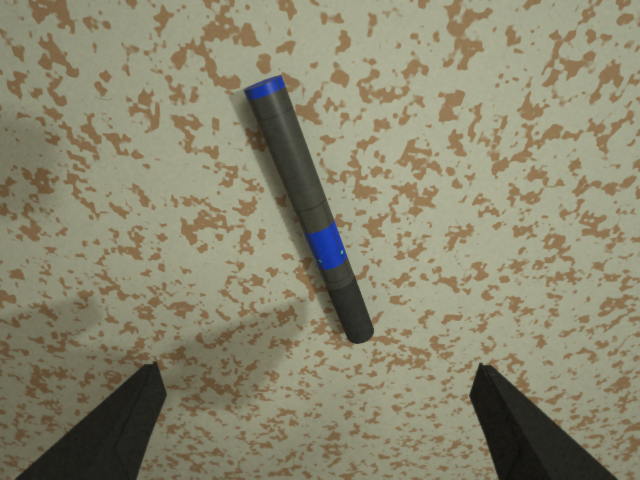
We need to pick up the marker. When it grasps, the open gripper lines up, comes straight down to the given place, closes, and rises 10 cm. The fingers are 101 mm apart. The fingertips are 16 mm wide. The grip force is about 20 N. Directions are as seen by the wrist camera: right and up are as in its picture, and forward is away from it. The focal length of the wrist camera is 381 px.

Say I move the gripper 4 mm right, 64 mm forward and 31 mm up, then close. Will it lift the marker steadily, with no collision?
No
